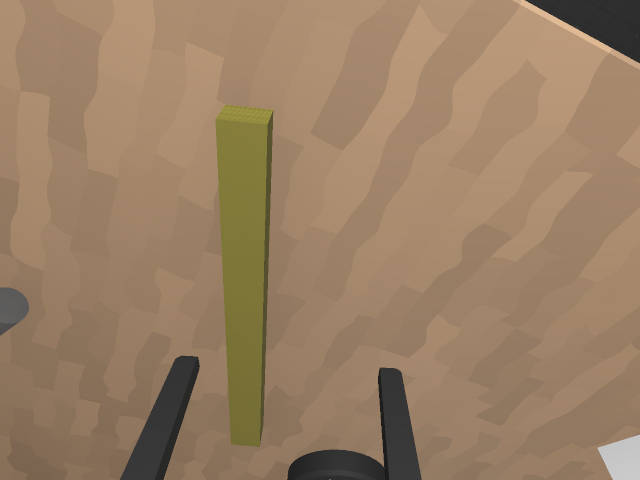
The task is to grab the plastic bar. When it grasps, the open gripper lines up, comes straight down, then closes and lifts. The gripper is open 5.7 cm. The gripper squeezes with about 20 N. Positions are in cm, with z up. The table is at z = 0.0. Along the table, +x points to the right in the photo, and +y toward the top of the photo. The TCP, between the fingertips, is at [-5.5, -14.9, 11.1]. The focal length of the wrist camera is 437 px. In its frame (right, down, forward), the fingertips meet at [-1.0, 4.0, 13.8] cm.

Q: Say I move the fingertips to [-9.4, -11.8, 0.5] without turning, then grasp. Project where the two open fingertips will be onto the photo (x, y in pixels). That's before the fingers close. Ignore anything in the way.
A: [168, 136] and [287, 142]

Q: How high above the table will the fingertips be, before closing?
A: 0.5 cm

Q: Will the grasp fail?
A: No.

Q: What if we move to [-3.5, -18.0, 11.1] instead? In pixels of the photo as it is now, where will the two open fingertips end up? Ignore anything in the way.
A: [267, 420] and [427, 430]

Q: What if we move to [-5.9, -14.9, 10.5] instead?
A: [192, 346] and [366, 356]

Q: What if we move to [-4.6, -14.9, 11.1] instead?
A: [226, 362] and [406, 373]

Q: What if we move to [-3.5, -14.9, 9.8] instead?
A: [268, 333] and [437, 343]
